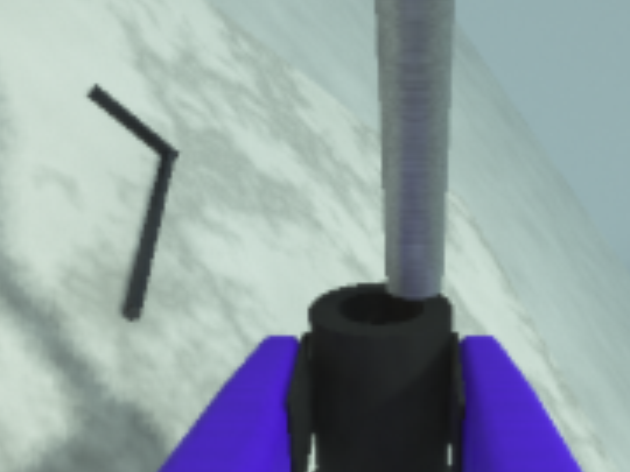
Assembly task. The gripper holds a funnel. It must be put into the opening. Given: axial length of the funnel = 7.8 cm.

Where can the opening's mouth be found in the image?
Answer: (380, 307)
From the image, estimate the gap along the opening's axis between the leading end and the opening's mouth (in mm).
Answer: 3
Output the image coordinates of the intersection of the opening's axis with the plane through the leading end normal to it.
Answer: (380, 290)
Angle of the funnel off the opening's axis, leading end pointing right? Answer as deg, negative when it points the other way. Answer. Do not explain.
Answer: 0
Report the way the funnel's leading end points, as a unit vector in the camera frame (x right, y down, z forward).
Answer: [0.00, 0.93, 0.36]
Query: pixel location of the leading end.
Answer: (414, 288)
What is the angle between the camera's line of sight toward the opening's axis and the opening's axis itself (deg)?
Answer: 68
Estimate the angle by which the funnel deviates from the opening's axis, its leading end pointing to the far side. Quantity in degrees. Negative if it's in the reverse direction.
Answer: 0
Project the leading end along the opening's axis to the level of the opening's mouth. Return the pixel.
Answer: (414, 305)
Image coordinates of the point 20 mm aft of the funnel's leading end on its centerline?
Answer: (414, 152)
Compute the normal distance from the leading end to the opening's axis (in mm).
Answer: 5
